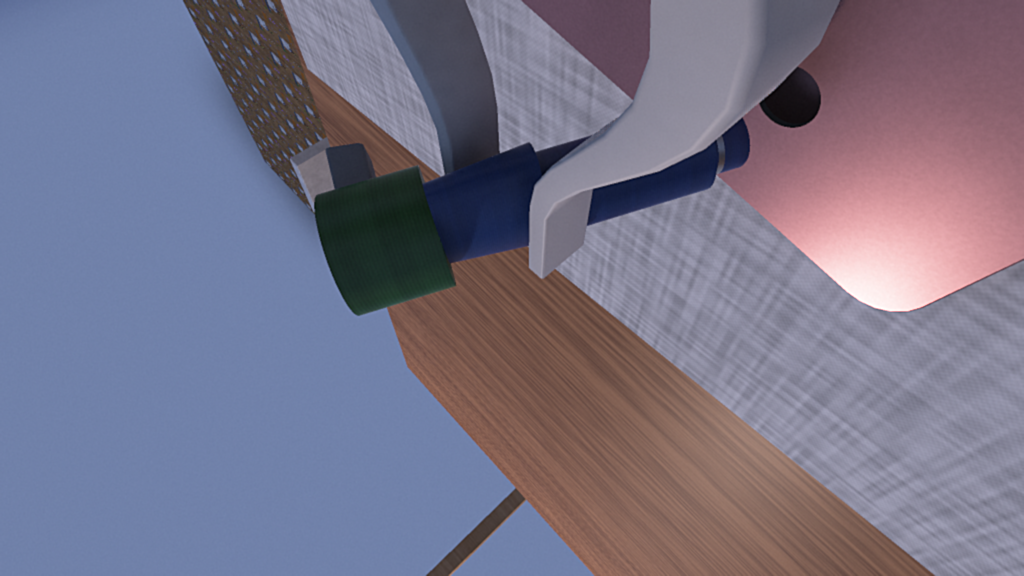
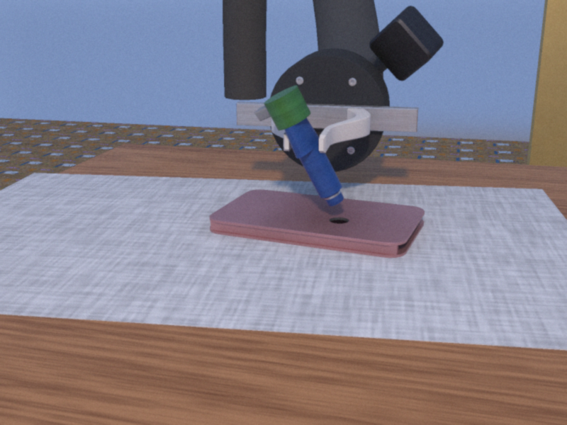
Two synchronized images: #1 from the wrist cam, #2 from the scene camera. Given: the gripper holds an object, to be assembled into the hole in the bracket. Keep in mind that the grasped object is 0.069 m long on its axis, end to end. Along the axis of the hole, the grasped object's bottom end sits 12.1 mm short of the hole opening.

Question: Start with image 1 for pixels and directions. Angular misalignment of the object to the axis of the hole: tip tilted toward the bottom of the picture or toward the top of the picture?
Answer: down
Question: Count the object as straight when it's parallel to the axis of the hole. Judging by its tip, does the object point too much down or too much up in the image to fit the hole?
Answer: down
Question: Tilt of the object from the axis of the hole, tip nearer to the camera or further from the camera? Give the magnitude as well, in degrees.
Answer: 16° nearer
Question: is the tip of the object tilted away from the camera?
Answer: no
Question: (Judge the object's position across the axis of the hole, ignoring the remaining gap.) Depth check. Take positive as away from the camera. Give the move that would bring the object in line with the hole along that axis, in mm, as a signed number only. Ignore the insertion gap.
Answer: -3
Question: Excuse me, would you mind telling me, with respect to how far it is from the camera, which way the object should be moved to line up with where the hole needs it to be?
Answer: Nearer the camera
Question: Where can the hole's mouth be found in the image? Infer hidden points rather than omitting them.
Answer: (787, 97)
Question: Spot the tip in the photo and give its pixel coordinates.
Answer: (734, 137)
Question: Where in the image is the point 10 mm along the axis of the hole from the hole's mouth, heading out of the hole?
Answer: (754, 124)
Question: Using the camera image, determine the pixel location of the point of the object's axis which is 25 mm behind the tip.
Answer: (596, 179)
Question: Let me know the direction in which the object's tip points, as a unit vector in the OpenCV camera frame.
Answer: [0.95, -0.30, 0.06]
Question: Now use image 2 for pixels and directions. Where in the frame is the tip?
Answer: (336, 201)
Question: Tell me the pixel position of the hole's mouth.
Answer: (339, 220)
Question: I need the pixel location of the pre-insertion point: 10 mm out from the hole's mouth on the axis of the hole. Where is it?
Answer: (339, 204)
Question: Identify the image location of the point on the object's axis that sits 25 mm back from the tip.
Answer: (316, 164)
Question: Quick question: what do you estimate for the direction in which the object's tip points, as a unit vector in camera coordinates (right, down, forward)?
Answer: [0.46, 0.84, 0.29]
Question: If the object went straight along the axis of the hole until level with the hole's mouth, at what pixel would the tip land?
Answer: (335, 221)
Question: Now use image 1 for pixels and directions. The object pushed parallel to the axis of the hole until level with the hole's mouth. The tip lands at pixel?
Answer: (774, 104)
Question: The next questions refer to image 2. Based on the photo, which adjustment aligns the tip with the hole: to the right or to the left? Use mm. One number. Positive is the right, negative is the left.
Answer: 2
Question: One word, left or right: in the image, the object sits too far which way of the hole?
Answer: left
